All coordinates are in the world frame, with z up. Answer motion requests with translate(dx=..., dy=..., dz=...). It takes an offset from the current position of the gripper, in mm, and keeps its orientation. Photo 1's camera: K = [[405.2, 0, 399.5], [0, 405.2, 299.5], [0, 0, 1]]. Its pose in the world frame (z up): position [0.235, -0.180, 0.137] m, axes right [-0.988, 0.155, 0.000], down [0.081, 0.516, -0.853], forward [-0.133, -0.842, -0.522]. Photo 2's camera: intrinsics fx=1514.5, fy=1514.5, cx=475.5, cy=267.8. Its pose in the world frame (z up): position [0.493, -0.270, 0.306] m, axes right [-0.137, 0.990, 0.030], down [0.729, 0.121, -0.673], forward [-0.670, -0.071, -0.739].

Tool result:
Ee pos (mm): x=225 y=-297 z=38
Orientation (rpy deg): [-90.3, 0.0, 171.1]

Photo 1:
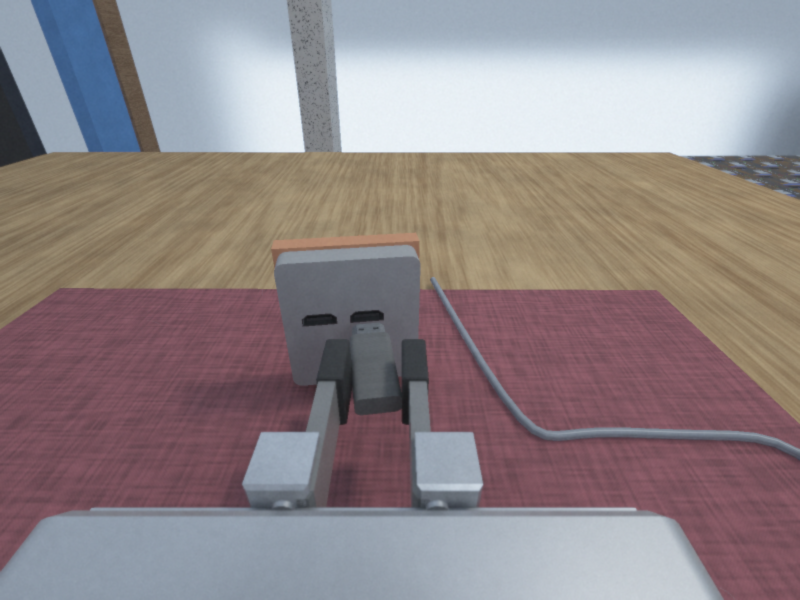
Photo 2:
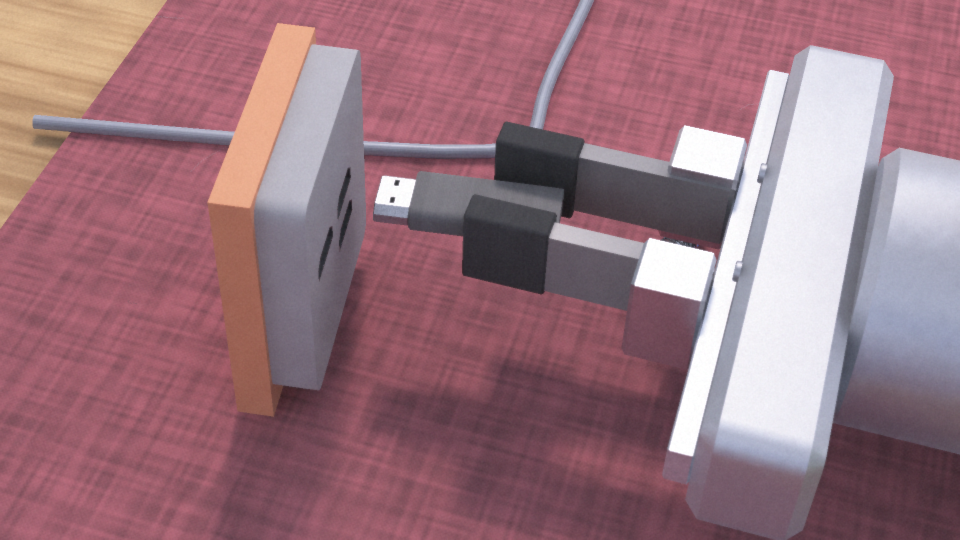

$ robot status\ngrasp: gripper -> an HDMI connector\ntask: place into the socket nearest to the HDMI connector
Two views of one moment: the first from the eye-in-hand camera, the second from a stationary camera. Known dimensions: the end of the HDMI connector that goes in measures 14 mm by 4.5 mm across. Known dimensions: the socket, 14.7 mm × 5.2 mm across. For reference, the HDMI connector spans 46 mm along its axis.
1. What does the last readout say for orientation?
[-90.3, 0.0, 171.1]
